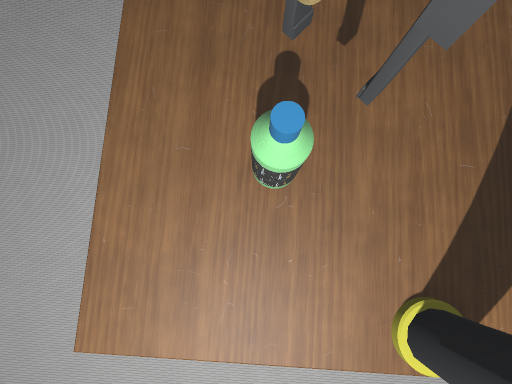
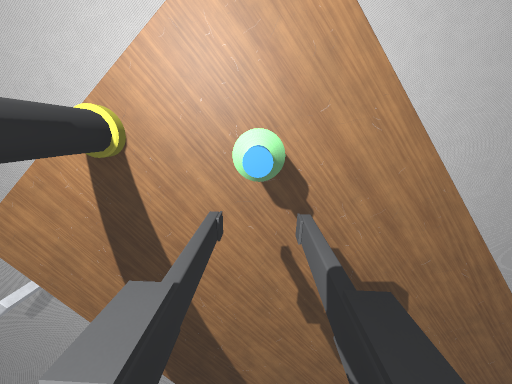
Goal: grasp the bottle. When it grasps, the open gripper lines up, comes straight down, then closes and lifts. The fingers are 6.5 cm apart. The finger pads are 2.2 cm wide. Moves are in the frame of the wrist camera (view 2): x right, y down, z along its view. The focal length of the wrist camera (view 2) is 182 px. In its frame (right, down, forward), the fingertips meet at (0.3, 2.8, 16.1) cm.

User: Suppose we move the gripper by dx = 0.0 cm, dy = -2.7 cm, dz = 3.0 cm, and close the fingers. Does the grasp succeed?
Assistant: No
